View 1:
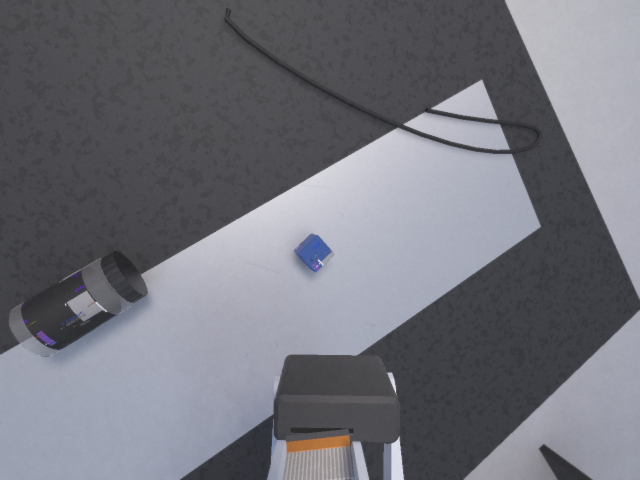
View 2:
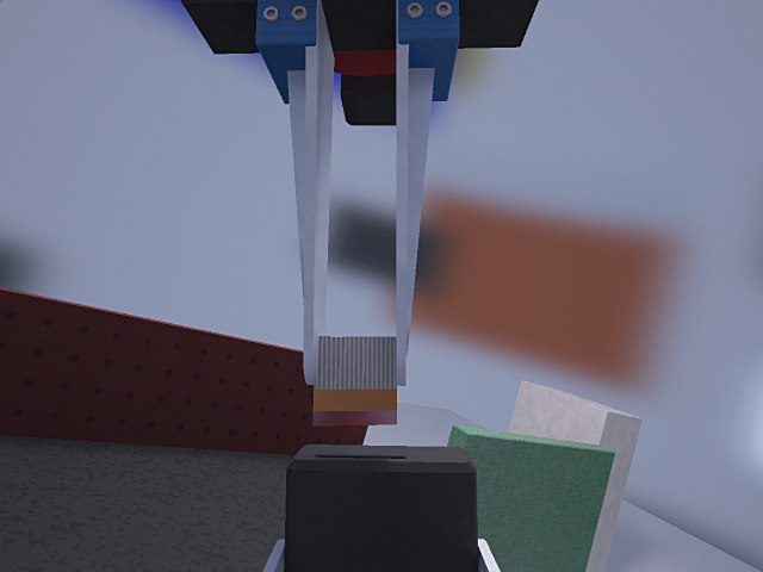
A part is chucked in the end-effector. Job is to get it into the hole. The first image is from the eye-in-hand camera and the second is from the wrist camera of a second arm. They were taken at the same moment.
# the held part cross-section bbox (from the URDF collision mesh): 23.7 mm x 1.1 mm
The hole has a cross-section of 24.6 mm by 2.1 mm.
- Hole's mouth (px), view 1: (321, 431)
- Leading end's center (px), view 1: (317, 433)
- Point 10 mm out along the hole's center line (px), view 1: (321, 446)
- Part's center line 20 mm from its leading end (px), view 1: (316, 470)
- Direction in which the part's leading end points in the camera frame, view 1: [0.01, -0.07, 1.00]
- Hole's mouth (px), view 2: (360, 456)
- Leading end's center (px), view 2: (355, 425)
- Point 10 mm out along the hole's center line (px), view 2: (360, 419)
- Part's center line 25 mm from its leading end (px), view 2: (356, 336)
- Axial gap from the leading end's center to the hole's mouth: 8 mm
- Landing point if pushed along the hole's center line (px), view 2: (354, 452)
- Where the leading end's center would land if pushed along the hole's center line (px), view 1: (317, 422)

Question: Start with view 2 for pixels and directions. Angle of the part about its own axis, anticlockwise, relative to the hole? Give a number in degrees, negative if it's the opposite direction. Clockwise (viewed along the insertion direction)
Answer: 7

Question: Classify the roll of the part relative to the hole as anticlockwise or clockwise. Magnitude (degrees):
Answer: Anticlockwise, 7 deg

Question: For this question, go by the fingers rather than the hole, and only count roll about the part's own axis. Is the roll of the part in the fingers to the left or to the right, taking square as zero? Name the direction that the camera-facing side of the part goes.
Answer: Right

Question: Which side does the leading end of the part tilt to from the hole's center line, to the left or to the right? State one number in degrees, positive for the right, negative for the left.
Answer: 0

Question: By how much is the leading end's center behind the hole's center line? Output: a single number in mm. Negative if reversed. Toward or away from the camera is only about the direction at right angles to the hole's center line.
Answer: 4

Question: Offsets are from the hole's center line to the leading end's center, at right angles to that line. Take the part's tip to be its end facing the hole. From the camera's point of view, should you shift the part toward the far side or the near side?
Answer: The near side
